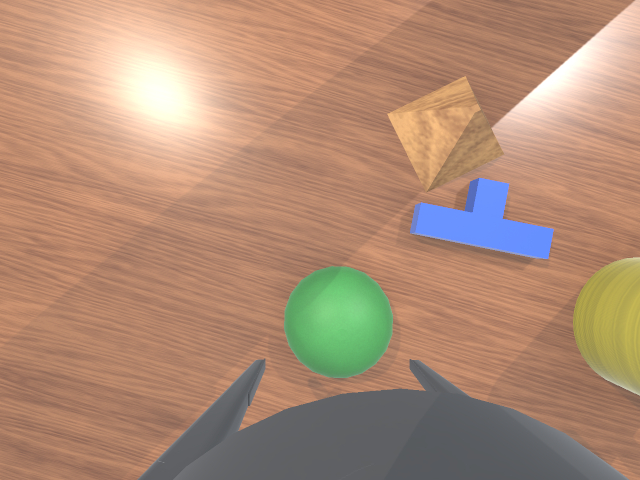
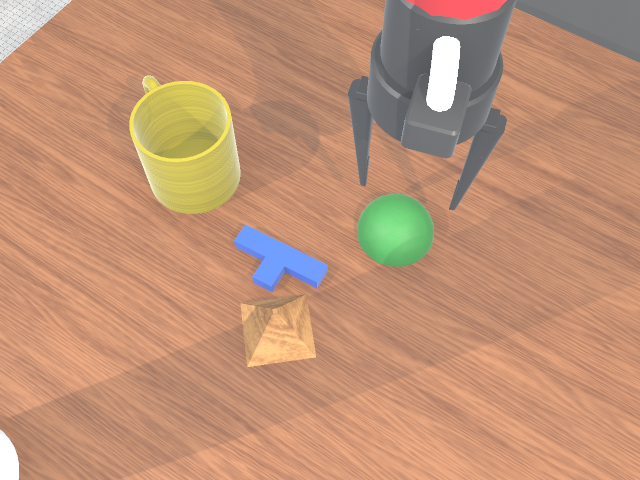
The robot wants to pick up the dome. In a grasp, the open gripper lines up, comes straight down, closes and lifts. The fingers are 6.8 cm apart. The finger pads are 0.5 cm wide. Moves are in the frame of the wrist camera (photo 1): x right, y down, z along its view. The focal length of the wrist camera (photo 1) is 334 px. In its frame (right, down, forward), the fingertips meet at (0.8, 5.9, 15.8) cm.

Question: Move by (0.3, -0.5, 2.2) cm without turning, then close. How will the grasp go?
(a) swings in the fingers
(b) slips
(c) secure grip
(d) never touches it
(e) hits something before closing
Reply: b

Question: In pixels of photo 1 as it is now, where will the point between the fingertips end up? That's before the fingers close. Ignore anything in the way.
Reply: (341, 338)

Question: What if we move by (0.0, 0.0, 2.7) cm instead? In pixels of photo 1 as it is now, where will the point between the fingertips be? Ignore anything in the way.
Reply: (335, 345)

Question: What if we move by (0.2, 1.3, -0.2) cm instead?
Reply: (341, 393)

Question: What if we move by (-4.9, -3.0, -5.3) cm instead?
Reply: (190, 330)

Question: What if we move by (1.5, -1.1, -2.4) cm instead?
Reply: (378, 360)

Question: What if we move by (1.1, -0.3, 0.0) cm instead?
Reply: (361, 357)

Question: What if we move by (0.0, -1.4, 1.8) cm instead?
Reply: (335, 324)

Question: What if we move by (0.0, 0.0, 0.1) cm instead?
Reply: (337, 362)
